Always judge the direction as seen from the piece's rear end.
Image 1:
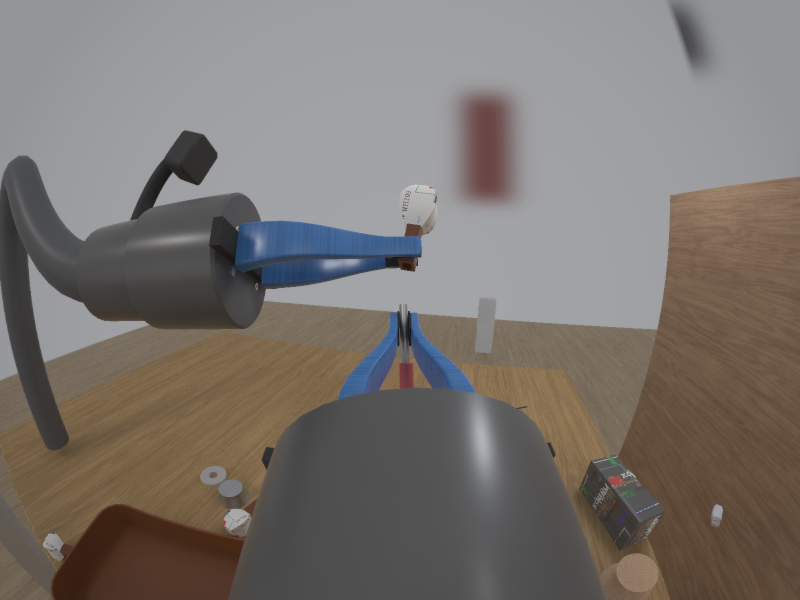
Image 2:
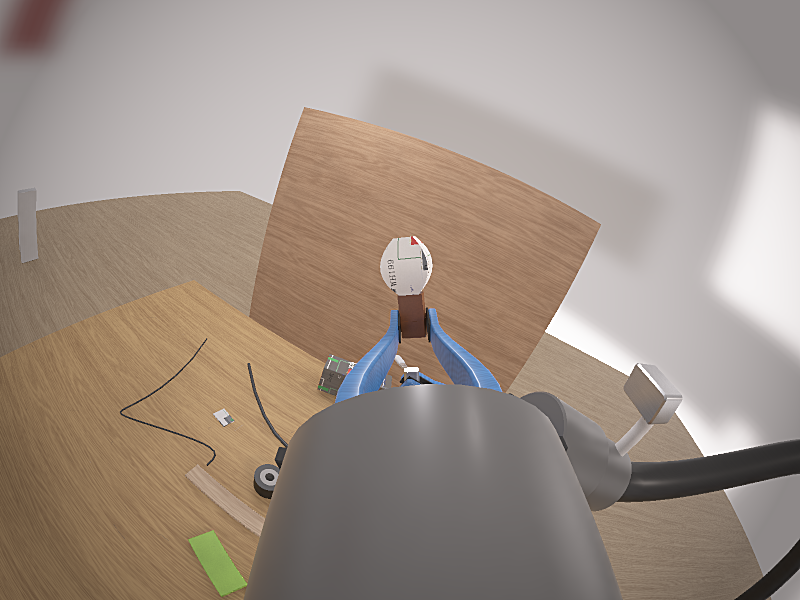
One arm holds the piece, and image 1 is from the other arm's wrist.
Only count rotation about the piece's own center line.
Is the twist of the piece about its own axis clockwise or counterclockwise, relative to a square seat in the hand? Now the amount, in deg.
Clockwise, 11°
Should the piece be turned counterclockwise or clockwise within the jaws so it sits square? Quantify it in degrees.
Counterclockwise, 11°
